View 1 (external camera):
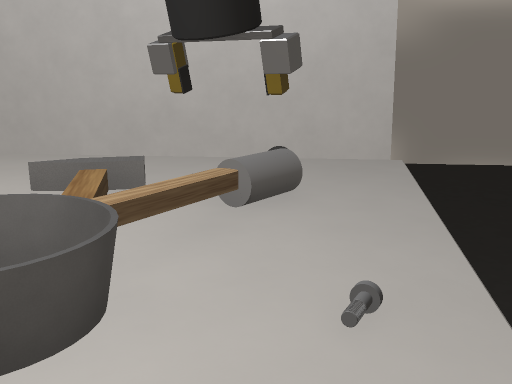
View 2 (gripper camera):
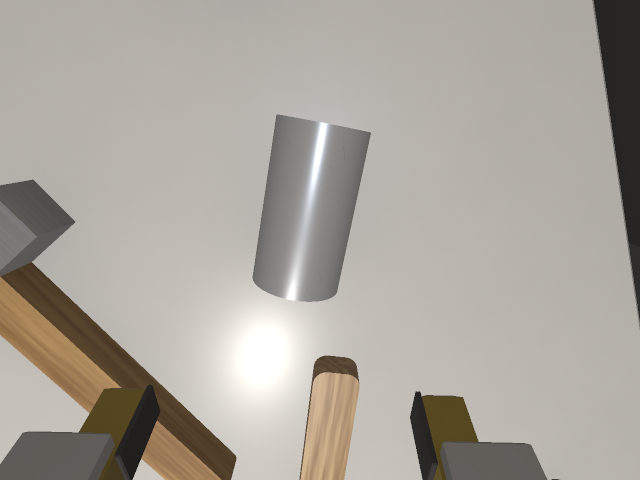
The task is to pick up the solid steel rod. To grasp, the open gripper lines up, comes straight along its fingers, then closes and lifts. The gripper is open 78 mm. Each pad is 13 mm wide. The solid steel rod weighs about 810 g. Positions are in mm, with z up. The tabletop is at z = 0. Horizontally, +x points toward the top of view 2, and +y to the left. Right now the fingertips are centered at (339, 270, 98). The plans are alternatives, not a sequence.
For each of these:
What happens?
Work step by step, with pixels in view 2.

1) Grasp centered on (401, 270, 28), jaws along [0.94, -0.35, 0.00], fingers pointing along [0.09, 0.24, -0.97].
Open fingertips: (269, 253) and (329, 82)
Their height above the table: 28 mm
Way in: a finger hits the solid steel rod at (286, 270).
Answer: A finger hits the solid steel rod on the way in.

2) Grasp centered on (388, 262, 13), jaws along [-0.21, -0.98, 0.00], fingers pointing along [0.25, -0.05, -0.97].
Open fingertips: (236, 178) and (395, 212)
Their height above the table: 13 mm
Way in: clear.
The fingers overlap it by 32 mm from their tips.
Width at the pads: 41 mm
Once gripped, the pads press on it head-on.
Weight: about 810 g
Center of mass: (308, 207)
The pads can hold that.
Answer: It's held firmly, and lifts cleanly.
